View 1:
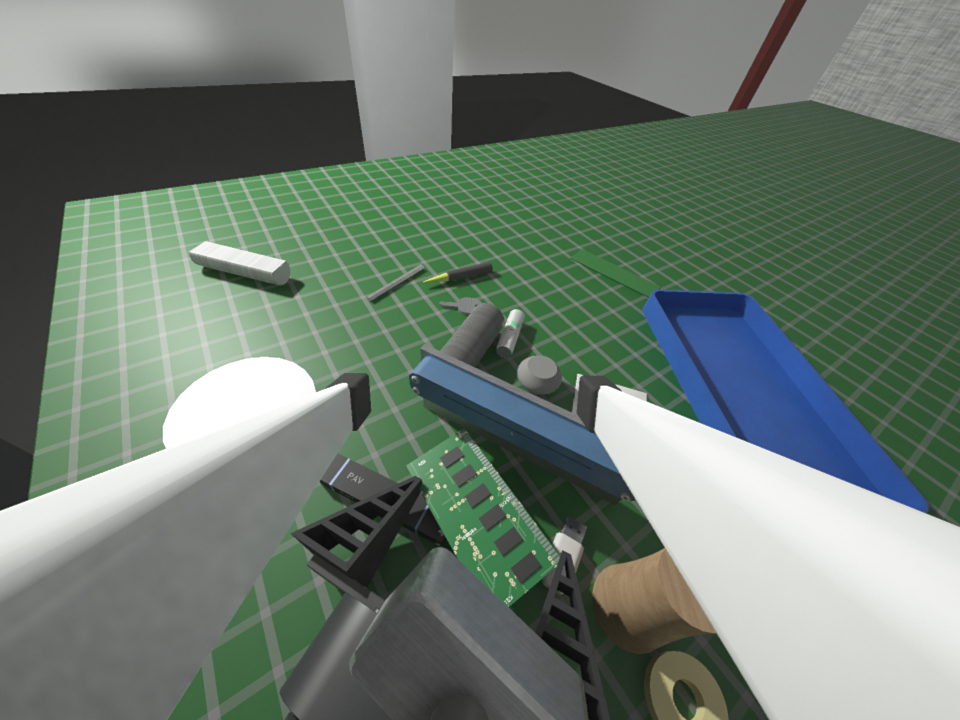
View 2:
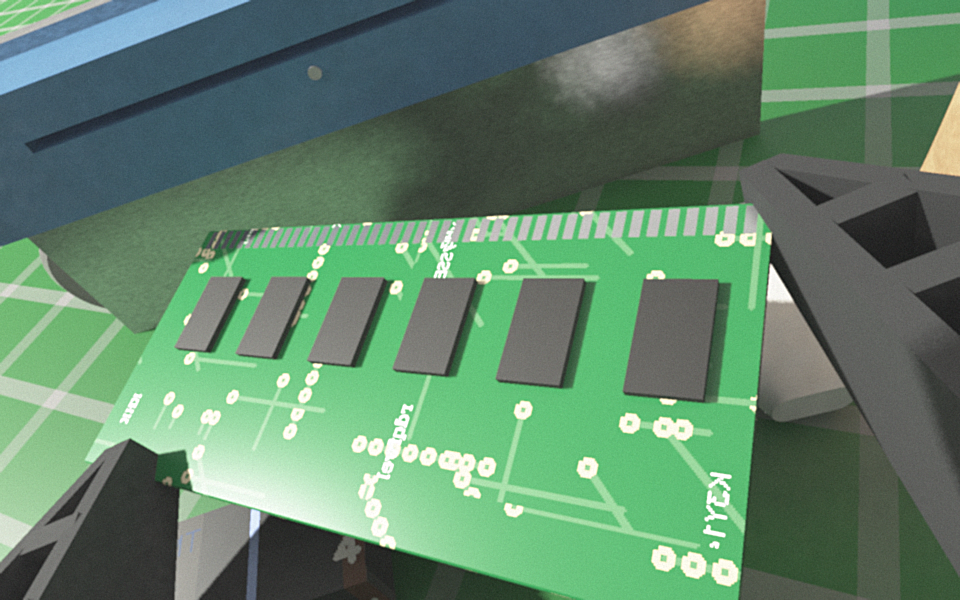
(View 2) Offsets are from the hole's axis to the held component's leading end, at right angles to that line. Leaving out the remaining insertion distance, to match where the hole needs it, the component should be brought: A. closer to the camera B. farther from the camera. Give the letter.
A
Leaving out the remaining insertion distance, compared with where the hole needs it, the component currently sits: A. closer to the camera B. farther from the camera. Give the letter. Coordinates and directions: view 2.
B
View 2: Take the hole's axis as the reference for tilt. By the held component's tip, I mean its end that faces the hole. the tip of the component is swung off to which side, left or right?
right
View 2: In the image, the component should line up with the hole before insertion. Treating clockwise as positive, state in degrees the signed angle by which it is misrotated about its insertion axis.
-9°
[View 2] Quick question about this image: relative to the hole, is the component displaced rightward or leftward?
It's displaced rightward.
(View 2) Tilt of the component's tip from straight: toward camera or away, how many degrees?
Toward, 22°
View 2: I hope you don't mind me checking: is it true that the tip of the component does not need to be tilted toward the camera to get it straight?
Yes
